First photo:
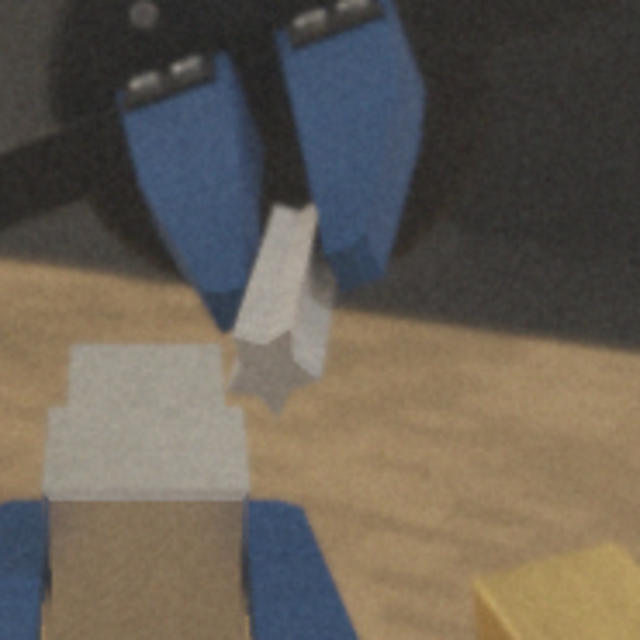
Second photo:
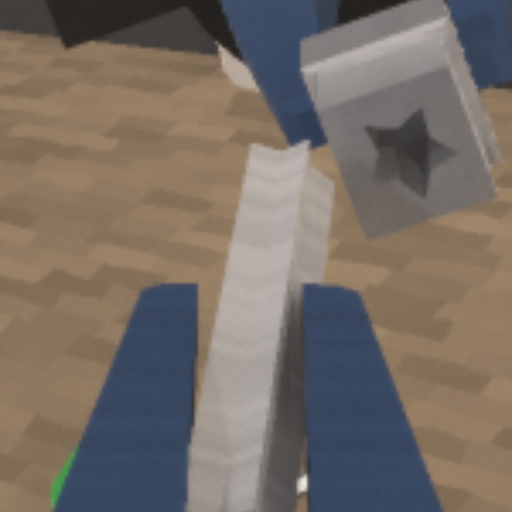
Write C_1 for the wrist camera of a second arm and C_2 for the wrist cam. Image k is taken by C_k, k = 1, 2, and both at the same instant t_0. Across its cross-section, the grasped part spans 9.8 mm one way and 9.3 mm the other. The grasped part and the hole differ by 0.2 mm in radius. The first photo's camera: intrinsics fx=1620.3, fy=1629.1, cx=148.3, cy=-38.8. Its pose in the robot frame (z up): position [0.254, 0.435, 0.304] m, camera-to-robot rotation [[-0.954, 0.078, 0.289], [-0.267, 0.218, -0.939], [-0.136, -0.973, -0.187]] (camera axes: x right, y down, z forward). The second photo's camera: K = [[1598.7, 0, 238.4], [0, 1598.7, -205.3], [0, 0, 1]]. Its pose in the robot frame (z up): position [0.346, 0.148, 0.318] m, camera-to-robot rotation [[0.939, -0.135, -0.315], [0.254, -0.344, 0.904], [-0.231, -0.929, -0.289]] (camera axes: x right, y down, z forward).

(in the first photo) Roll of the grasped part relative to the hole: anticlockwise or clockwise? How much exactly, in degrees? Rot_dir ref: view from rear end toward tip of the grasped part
13° clockwise

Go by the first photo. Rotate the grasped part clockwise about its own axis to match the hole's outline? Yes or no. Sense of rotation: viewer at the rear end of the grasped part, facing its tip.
no

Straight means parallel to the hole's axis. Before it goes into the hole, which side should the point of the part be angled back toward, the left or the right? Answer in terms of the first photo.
It should be angled back toward the right.

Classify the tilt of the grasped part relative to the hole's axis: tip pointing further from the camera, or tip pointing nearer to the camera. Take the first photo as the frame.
nearer

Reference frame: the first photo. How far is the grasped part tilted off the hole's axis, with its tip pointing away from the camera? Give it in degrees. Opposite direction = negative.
-14

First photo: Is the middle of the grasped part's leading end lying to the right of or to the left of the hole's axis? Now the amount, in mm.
12.6 mm right

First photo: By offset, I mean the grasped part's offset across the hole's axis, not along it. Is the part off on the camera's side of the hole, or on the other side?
the camera's side

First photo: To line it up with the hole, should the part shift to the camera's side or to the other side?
the other side
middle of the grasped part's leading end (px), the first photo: (269, 372)
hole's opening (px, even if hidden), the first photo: (145, 409)
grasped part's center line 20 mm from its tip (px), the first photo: (286, 305)
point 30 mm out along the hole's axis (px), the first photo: (146, 252)
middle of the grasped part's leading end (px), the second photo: (286, 174)
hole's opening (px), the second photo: (407, 154)
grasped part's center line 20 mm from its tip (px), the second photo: (264, 305)
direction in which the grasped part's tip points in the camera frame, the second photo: [0.13, -0.40, 0.91]
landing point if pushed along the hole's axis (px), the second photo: (286, 167)
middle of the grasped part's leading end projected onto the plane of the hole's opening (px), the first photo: (270, 384)
